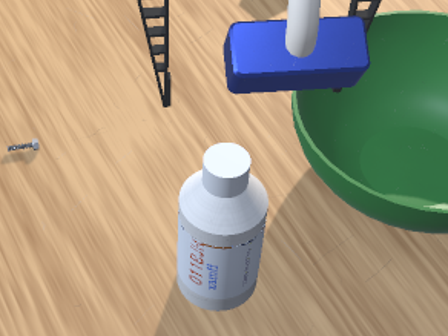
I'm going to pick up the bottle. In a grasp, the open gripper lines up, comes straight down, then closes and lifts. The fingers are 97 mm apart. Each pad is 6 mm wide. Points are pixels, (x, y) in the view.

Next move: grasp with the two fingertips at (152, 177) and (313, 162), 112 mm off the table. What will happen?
It's held firmly, and lifts cleanly.
